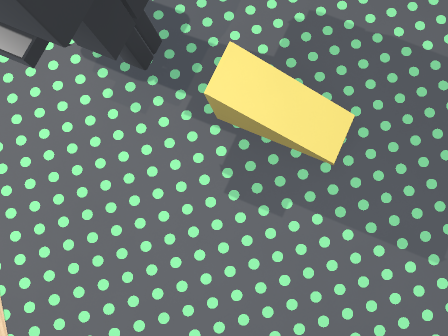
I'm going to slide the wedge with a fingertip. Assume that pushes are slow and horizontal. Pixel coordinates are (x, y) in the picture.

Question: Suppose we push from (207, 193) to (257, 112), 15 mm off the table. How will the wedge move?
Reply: It slides along with almost no turn.

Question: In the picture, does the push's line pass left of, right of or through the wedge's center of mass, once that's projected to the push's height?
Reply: Through it

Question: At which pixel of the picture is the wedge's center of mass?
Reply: (268, 103)

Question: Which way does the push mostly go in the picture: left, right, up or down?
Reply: up
